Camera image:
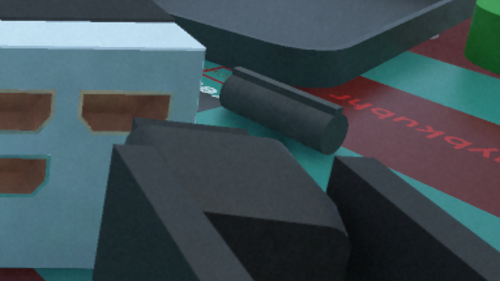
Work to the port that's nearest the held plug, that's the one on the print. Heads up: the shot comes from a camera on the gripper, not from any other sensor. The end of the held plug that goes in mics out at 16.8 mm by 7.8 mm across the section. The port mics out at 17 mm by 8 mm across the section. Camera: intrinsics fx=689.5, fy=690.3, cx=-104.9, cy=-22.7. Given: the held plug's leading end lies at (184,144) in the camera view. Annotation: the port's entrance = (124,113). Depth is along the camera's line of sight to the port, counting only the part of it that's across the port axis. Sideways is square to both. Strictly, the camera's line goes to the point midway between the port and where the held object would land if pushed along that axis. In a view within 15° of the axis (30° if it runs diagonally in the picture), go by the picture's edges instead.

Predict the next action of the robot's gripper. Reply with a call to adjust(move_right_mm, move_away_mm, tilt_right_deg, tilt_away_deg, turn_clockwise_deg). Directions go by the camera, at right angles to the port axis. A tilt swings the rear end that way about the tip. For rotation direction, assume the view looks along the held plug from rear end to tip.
adjust(-4.7, 5.9, 5, 5, -2)
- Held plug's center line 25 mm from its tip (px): (241,244)
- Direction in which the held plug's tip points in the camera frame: [0.12, -0.25, 0.96]
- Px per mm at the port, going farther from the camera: 4.6
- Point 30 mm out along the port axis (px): (188,200)
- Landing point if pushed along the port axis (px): (128,77)
